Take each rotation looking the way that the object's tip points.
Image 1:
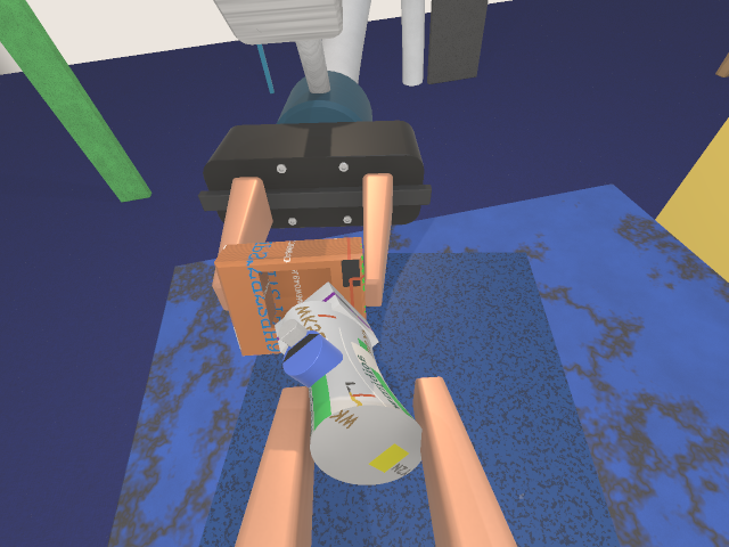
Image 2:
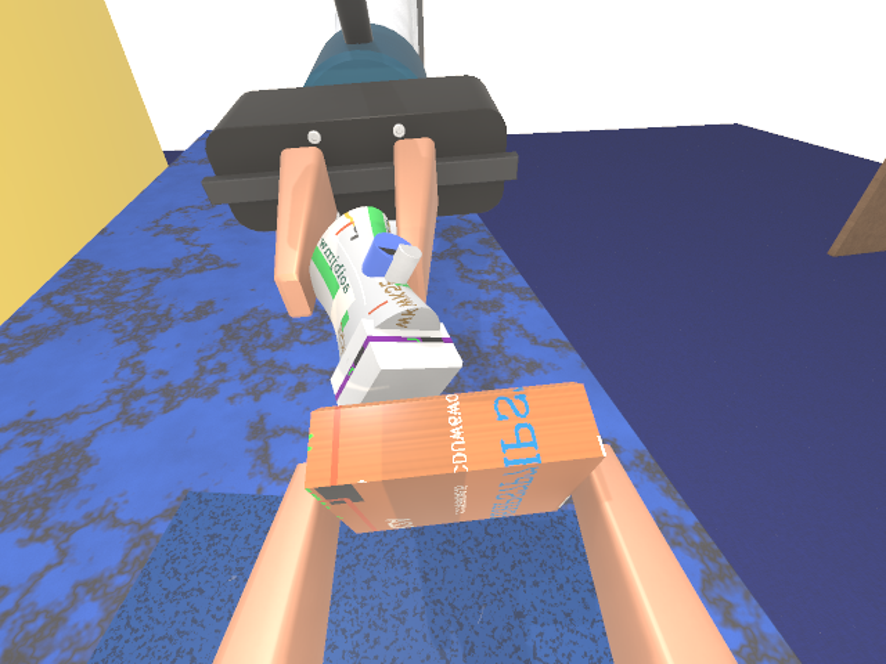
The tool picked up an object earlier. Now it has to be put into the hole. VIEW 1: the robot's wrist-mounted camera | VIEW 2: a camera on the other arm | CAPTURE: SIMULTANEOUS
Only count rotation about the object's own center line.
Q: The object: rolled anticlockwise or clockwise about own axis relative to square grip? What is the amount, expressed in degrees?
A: anticlockwise, 32°

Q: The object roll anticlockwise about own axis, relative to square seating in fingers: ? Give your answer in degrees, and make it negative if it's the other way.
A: +32
